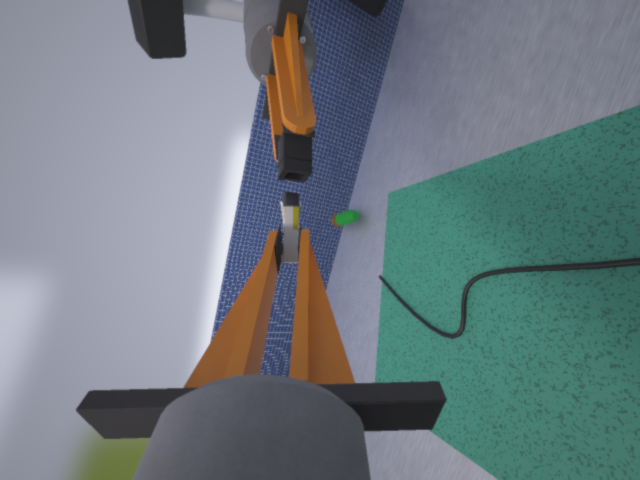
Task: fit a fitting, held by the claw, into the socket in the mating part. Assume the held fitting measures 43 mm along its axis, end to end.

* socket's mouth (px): (294, 176)
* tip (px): (290, 194)
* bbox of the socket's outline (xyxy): [283, 171, 305, 180]
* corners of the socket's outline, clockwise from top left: (287, 171), (305, 174), (300, 180), (283, 178)
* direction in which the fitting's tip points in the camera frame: [-0.02, -0.99, 0.14]
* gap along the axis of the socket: 7.8 mm
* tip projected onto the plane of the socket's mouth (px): (290, 182)
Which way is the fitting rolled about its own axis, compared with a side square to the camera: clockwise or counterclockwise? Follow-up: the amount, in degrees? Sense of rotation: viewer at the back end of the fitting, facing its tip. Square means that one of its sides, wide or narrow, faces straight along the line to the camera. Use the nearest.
Hard to tell from this view: somewhere between 18° clockwise and 11° counterclockwise. A closer look or another angle would help.
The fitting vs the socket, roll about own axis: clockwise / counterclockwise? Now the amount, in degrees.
Unclear from this view: probably between 13° clockwise and 16° counterclockwise. A closer look or another angle would help.
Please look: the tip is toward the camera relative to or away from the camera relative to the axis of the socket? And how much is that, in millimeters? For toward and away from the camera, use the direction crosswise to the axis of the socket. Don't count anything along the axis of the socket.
away, 11.2 mm
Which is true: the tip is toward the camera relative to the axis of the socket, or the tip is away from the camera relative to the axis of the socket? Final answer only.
away
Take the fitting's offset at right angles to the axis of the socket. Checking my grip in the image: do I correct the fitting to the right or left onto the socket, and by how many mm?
Right, 2.3 mm
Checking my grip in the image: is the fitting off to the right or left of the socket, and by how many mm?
Left, 2.3 mm
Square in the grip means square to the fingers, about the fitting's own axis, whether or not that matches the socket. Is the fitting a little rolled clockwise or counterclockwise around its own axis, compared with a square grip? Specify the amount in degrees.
Can't tell exactly from this view: somewhere between 25° clockwise and 4° counterclockwise. A closer look or another angle would help.
